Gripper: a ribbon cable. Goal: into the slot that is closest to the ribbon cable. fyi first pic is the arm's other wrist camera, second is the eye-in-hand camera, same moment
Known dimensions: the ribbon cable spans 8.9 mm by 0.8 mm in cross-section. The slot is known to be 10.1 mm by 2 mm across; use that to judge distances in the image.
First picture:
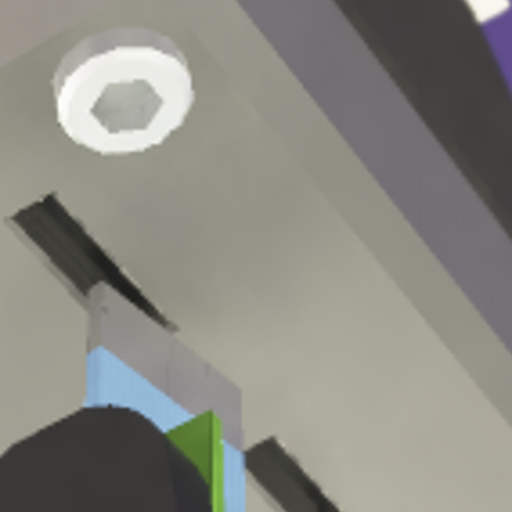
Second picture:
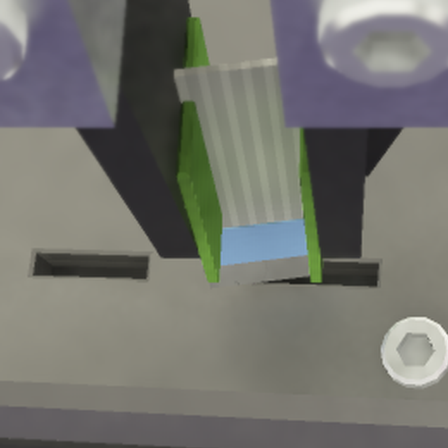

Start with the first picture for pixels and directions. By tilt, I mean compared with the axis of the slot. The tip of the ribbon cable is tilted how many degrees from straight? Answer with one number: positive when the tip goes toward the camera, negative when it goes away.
-4°
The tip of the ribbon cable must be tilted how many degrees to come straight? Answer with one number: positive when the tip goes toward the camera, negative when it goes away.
+4°
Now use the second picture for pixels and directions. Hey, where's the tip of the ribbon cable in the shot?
(264, 277)
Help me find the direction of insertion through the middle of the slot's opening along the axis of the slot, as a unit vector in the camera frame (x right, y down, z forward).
[0.13, 0.26, 0.96]
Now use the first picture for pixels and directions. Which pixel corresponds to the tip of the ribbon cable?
(165, 339)
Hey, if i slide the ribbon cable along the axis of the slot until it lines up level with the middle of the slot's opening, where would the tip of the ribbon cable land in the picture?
(159, 315)
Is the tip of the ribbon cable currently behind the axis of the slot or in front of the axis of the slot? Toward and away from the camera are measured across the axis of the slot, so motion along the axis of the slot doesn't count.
Behind
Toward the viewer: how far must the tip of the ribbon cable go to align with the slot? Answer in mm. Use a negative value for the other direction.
+3.4
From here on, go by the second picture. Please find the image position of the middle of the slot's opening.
(317, 271)
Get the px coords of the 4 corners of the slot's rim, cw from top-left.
(258, 258), (378, 261), (376, 285), (256, 281)
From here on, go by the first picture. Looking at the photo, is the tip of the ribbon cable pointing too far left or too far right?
It's pointing too far right.
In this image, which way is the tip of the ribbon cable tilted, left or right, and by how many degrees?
Right, 10 degrees
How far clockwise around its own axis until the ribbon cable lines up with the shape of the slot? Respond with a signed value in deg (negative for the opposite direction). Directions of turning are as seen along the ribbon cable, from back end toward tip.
+12
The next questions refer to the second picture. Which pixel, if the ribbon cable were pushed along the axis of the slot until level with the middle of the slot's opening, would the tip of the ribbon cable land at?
(268, 282)
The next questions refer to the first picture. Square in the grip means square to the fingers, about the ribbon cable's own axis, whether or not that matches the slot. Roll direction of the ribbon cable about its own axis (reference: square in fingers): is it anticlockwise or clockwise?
Anticlockwise
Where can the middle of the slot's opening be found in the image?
(93, 276)
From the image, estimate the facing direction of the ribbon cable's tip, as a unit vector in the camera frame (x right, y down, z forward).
[0.00, -0.56, 0.83]
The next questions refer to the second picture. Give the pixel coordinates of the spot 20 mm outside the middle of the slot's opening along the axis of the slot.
(265, 182)
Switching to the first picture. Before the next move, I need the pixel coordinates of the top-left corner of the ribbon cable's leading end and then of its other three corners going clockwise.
(88, 289), (102, 280), (240, 388), (227, 397)
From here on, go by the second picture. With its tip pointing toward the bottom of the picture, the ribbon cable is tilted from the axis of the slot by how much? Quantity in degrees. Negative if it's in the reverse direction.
+7
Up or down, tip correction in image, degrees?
Up 7°
